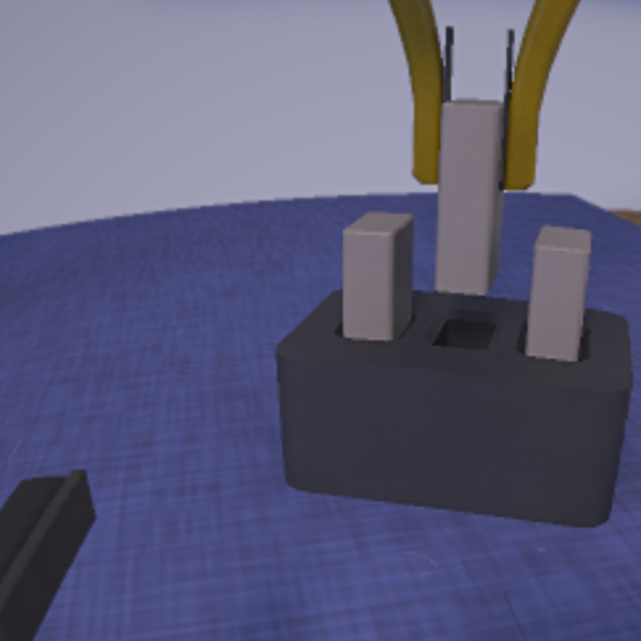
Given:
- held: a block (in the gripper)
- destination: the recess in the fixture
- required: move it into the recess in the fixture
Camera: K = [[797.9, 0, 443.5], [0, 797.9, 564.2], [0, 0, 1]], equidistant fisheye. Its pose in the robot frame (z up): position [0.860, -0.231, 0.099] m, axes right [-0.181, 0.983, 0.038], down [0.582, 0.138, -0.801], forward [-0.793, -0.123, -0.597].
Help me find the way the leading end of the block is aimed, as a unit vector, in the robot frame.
[0.00, 0.00, -1.00]

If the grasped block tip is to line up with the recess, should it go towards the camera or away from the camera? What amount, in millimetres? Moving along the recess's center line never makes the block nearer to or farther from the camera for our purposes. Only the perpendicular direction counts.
Away, 0.2 mm

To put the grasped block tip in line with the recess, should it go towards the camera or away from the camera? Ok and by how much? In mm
Away, 0.2 mm

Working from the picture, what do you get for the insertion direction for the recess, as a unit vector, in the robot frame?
[0.00, 0.00, -1.00]

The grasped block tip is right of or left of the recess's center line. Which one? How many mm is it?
0.0 mm

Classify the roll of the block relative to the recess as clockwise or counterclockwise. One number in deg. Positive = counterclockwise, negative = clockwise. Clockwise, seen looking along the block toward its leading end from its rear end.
0

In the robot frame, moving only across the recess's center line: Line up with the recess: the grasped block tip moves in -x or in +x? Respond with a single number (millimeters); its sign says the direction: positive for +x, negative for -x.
-0.2

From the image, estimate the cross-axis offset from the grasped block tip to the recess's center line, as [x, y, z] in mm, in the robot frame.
[-0.2, 0.0, 0.0]

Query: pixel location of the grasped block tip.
(467, 282)

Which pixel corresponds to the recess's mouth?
(465, 328)

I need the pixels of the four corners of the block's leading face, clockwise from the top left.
(452, 268), (496, 272), (485, 297), (435, 292)

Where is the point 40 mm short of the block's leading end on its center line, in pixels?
(476, 112)

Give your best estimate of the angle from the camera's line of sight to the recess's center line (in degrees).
70°

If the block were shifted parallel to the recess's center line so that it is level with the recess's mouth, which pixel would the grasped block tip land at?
(465, 328)

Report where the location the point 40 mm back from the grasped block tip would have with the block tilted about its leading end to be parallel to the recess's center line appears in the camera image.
(476, 112)

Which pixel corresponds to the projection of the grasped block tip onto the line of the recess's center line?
(468, 281)
